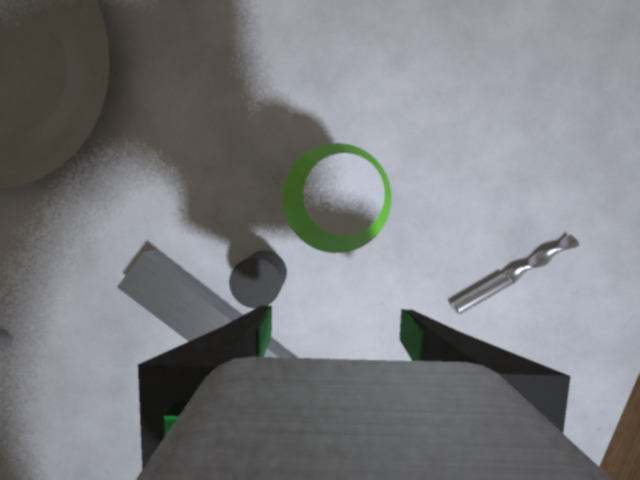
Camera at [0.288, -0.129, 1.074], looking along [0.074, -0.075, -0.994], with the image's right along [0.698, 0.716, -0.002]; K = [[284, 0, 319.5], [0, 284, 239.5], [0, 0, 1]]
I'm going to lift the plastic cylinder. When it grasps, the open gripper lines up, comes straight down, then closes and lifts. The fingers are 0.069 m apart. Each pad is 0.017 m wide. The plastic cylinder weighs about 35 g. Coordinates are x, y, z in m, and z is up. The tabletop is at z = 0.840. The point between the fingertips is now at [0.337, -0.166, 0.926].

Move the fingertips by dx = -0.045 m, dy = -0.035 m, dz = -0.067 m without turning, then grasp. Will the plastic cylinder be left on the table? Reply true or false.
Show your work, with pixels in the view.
Open fingertips: [212, 277] and [301, 279]
Their height above the table: 0.019 m
Way in: clear.
The fingers overlap it by 0.017 m from their tips.
Width at the pads: 0.037 m
Once gripped, the pads press on it head-on.
Weight: about 35 g
Center of mass: [260, 277], 0.001 m horizontally from the middle of where it's gripped
The pads can hold that.
Answer: false

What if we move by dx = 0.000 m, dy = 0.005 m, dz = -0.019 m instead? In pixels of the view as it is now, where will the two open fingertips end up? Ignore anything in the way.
[283, 302] and [397, 305]

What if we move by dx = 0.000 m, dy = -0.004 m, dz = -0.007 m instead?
[268, 320] and [390, 324]

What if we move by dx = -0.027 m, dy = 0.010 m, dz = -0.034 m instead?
[261, 261] and [368, 263]

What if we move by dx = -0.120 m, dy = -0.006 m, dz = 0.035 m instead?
[23, 151] and [202, 156]

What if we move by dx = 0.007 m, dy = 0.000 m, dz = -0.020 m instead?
[285, 316] and [398, 319]

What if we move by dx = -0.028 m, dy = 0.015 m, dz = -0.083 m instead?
[277, 245] and [362, 247]

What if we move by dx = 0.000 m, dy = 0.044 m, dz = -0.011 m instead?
[329, 260] and [451, 264]

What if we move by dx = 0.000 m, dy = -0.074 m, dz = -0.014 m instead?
[190, 393] and [304, 396]
